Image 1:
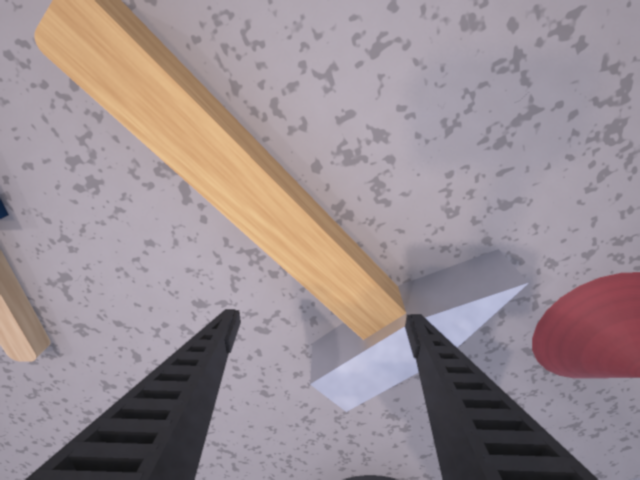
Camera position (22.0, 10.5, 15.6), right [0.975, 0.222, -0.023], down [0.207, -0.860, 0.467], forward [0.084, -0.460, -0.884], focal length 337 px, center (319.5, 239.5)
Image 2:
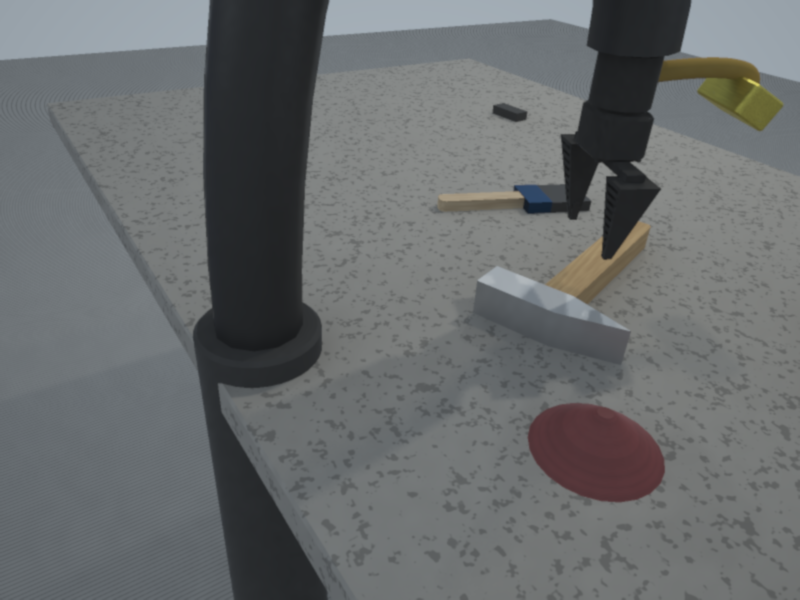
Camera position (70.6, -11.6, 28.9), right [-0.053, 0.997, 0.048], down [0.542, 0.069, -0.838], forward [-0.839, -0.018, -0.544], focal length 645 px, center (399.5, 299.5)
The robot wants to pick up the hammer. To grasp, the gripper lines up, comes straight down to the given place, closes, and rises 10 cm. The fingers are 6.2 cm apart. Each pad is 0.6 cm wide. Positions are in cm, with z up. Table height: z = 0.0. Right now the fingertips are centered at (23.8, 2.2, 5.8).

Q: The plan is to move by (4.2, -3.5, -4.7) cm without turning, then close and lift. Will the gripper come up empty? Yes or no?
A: Yes

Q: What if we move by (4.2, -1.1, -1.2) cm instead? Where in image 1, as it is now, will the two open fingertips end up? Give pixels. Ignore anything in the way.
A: (339, 334) and (483, 338)

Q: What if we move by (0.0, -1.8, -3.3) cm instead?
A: (252, 298) and (379, 301)

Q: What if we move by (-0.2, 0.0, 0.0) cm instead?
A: (235, 315) and (401, 319)

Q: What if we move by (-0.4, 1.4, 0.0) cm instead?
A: (233, 285) and (407, 289)

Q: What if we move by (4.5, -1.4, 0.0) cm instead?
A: (345, 363) and (499, 367)

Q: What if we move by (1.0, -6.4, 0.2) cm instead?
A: (245, 428) and (380, 432)

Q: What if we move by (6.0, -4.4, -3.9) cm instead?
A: (355, 349) and (467, 352)

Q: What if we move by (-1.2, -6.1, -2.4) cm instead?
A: (214, 369) and (333, 372)
